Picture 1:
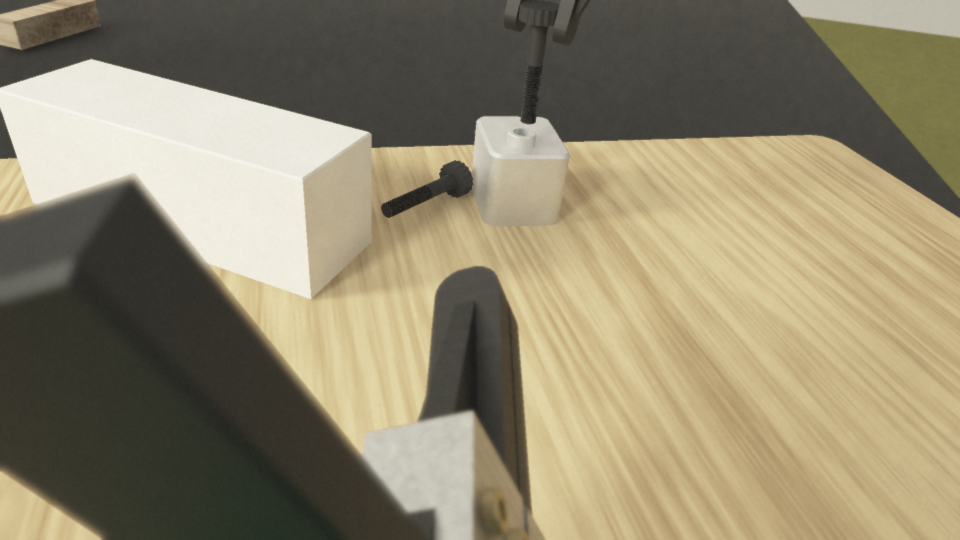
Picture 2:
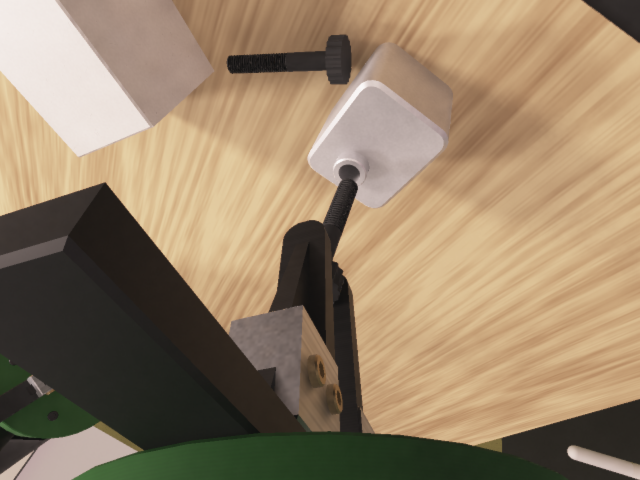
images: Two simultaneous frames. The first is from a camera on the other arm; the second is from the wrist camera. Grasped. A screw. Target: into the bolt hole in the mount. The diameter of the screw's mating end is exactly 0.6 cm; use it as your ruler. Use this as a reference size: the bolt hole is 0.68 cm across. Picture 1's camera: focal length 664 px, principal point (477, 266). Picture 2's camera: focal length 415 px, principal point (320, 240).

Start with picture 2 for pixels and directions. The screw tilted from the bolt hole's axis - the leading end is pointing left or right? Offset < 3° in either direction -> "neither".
neither

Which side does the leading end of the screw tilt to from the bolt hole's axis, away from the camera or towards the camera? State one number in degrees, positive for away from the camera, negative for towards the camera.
+1

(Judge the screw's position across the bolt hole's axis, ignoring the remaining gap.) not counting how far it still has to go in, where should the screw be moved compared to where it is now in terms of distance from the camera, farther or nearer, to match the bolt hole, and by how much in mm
nearer, 1 mm

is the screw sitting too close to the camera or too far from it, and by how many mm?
too far from the camera, 1 mm
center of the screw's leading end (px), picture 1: (527, 121)
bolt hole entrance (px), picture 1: (522, 132)
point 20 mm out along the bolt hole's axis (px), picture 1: (529, 79)
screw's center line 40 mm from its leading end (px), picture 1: (541, 7)
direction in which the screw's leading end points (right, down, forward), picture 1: [-0.07, 0.82, 0.56]
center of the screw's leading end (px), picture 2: (348, 186)
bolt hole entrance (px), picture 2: (349, 173)
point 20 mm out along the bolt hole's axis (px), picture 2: (333, 215)
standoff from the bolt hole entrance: 4 mm
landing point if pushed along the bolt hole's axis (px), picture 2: (351, 177)
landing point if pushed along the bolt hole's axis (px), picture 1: (526, 132)
